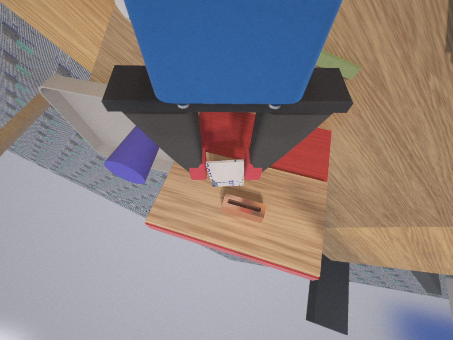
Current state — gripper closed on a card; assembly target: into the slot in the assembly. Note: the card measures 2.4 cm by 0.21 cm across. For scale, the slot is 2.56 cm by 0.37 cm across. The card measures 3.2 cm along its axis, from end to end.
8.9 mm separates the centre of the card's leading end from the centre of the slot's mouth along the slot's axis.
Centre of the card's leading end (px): [228, 185]
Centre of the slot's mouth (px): [244, 205]
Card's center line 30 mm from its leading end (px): [224, 163]
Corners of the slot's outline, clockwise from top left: [228, 198], [261, 207], [260, 212], [227, 202]
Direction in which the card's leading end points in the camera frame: [0.08, 0.52, 0.85]
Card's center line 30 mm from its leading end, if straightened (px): [228, 164]
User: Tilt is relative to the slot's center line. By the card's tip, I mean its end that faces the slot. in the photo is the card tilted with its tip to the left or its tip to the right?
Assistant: right
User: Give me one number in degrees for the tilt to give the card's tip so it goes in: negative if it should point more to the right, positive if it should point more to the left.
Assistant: +4°
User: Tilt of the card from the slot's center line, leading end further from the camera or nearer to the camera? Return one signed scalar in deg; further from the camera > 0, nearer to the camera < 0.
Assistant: -1
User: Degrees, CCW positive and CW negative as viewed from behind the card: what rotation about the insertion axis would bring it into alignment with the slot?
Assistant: -18°
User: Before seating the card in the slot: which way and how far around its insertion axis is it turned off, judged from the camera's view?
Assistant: counterclockwise 18°
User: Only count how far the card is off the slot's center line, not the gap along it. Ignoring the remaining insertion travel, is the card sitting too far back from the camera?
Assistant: Yes.
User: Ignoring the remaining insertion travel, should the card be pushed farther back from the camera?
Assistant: No.
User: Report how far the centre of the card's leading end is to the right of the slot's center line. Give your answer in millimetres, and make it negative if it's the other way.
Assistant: -13
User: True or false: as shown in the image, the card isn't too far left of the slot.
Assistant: False
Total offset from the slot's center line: 17 mm
